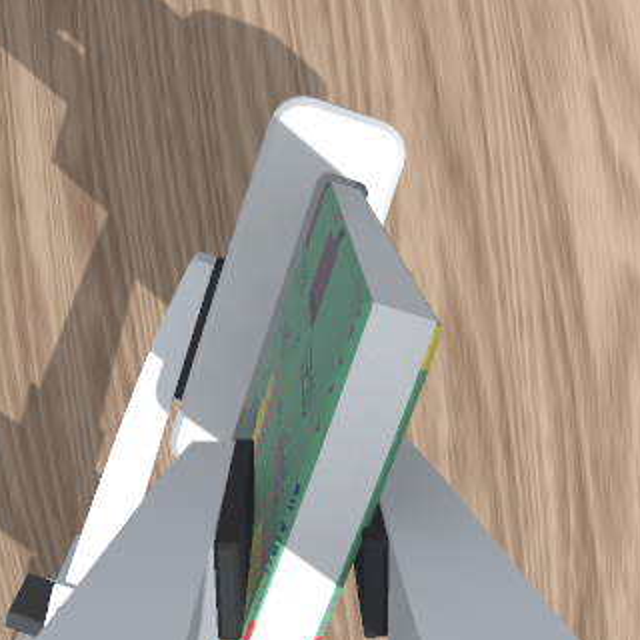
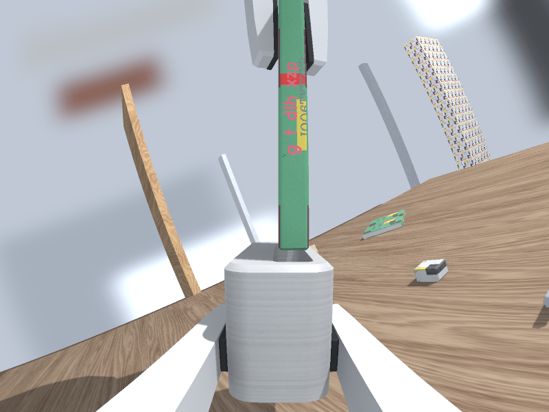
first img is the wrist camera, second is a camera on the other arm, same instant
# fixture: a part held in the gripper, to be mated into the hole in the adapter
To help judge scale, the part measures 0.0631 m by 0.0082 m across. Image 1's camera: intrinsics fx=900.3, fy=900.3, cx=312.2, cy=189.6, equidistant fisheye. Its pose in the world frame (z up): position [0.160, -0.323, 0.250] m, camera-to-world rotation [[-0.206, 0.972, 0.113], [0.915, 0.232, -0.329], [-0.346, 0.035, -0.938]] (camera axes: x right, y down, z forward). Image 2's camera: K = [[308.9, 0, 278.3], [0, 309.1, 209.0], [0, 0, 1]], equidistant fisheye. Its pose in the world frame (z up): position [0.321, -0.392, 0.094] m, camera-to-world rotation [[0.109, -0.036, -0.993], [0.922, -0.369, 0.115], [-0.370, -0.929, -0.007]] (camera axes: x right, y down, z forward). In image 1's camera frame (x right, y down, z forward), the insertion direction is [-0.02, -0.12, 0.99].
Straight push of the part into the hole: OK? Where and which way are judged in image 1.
Yes. It's lined up and straight, so guide it straight in.
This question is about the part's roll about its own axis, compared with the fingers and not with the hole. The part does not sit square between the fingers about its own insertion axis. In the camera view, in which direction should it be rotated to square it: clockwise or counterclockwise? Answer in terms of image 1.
Counterclockwise
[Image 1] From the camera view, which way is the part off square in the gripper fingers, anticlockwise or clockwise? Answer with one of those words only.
clockwise
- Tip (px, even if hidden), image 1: (296, 330)
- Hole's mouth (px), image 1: (296, 326)
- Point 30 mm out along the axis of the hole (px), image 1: (296, 371)
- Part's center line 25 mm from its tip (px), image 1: (297, 368)
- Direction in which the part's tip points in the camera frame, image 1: [-0.02, -0.12, 0.99]
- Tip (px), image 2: (289, 242)
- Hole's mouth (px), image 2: (289, 250)
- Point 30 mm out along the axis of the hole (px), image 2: (289, 168)
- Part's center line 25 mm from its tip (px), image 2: (289, 173)
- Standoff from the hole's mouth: 2.9 mm
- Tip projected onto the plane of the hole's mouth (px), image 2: (289, 250)
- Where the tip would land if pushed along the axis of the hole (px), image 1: (296, 326)
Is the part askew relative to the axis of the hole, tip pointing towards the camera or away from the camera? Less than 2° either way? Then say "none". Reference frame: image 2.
none
